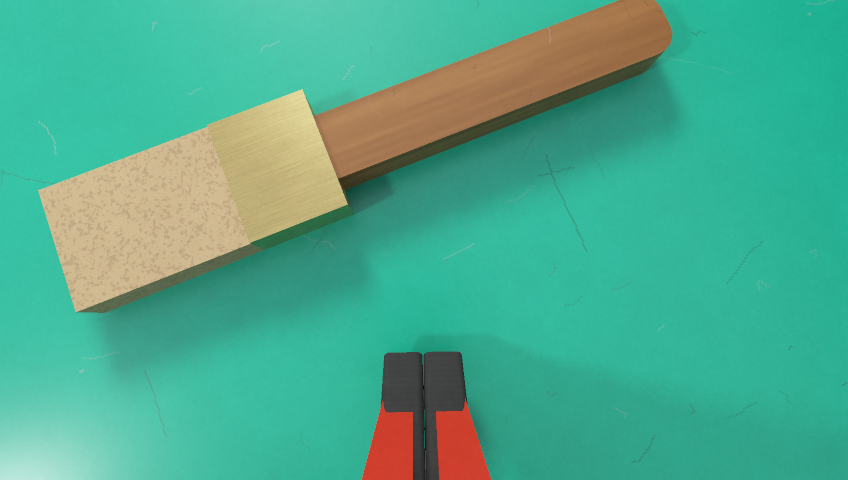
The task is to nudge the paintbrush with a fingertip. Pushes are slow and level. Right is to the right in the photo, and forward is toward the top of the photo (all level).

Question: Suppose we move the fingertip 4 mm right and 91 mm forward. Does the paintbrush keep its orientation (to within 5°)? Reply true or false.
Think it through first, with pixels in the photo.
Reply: The push goes from (423, 370) to (437, 34).
In the photo, it goes mostly up.
The center of mass is at (337, 150).
The push's line passes right of the center of mass.
Pushing up, right of the center of mass, turns it counterclockwise.
Answer: false
